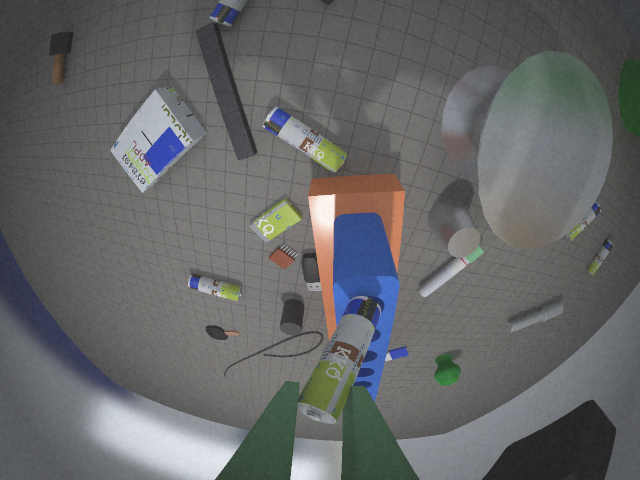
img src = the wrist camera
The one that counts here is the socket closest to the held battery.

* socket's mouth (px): (367, 307)
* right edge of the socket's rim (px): (384, 305)
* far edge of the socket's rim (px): (368, 317)
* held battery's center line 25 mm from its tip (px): (344, 354)
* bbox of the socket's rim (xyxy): [349, 296, 384, 317]
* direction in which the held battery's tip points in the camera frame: [0.41, -0.50, 0.76]
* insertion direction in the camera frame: [0.05, -0.58, 0.81]
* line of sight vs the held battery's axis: 49°
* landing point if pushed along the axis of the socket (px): (364, 298)
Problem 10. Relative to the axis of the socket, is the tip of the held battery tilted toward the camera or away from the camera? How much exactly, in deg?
away, 7°
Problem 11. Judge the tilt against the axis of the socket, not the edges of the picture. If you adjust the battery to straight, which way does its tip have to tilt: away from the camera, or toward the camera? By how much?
Toward the camera, 7 degrees
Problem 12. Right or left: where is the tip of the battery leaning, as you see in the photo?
right
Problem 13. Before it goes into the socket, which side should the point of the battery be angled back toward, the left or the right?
It should be angled back toward the left.
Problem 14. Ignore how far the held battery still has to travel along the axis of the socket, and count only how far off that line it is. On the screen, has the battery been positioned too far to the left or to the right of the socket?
It has been positioned too far to the left.
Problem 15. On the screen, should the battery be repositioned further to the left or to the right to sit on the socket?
It should be repositioned further to the right.
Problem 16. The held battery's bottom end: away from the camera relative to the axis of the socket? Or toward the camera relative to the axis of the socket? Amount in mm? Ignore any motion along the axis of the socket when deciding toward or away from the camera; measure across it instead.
toward, 6.8 mm
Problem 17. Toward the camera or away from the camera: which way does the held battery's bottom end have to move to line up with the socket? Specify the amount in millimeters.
away, 6.8 mm
